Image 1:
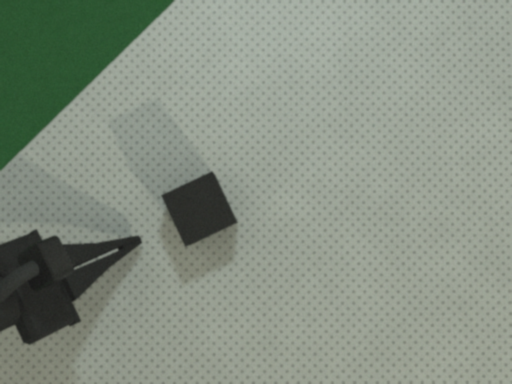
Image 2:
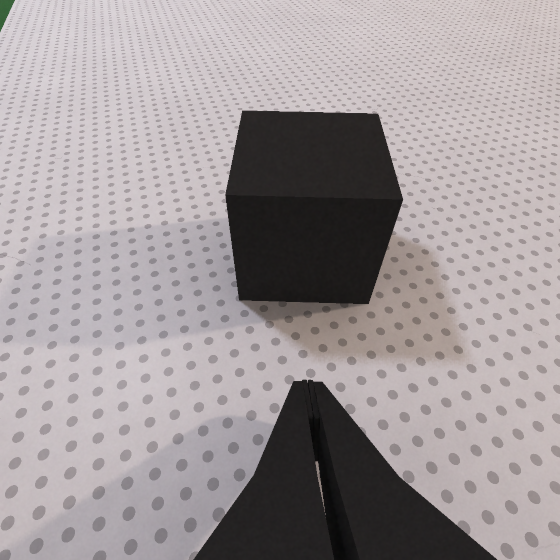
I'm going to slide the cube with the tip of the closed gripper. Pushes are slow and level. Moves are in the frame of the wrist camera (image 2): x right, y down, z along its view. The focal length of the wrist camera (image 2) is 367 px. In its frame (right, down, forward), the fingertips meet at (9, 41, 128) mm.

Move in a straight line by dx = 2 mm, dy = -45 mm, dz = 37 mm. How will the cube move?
It slides along with almost no turn.
